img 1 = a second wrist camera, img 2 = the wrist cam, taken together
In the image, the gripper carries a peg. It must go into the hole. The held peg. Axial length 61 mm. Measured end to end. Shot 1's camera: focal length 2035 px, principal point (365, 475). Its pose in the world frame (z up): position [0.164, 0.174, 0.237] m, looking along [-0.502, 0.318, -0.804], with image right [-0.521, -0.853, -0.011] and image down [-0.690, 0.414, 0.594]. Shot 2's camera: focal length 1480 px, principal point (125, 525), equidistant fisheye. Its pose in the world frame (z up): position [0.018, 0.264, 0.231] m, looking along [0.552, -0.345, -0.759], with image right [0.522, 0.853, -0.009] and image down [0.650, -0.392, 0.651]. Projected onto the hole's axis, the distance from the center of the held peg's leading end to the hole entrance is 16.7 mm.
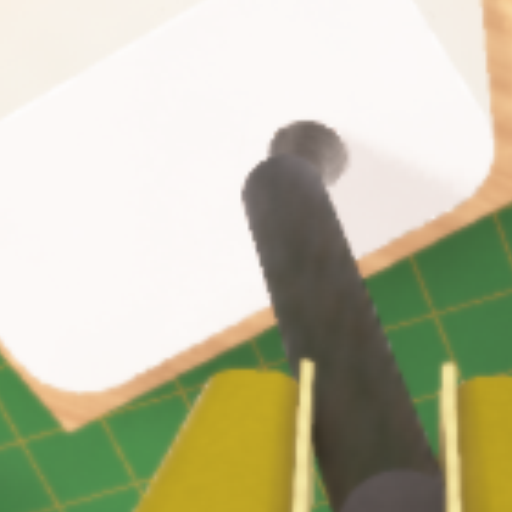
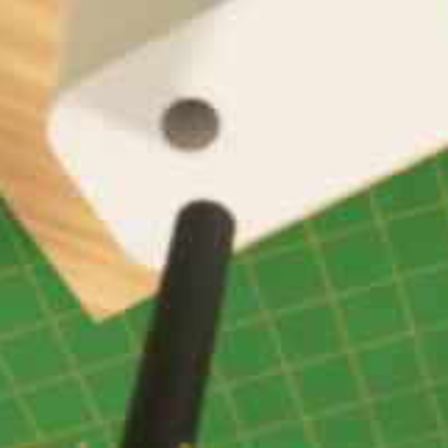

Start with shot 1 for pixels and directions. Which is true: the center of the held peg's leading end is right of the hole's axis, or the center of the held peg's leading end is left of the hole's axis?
Left
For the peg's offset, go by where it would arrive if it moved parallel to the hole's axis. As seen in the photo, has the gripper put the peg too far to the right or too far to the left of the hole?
It has put it too far to the left.
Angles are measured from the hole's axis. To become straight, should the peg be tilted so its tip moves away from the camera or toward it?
It should be tilted so its tip moves toward the camera.
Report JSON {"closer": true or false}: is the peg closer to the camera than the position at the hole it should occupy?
{"closer": true}
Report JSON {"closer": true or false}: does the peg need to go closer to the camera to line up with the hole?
{"closer": false}
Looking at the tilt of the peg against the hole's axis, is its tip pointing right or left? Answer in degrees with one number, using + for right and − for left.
-8
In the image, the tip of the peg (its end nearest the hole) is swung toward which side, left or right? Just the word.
left
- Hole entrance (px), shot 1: (306, 158)
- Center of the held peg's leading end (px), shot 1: (283, 194)
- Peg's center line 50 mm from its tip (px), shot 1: (370, 445)
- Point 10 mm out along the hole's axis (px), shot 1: (303, 208)
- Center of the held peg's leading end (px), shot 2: (205, 223)
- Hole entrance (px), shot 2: (190, 125)
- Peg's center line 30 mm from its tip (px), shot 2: (167, 398)
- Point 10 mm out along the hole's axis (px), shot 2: (193, 160)
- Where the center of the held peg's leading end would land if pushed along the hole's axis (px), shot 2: (201, 161)
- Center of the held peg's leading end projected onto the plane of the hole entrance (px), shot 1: (291, 110)
